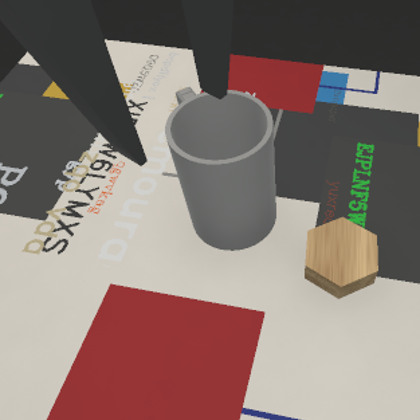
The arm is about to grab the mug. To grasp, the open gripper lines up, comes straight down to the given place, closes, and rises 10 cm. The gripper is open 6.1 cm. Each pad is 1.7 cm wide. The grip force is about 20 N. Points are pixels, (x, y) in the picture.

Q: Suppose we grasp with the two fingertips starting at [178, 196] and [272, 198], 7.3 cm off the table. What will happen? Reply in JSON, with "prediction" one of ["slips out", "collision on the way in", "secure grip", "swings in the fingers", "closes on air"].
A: {"prediction": "slips out"}
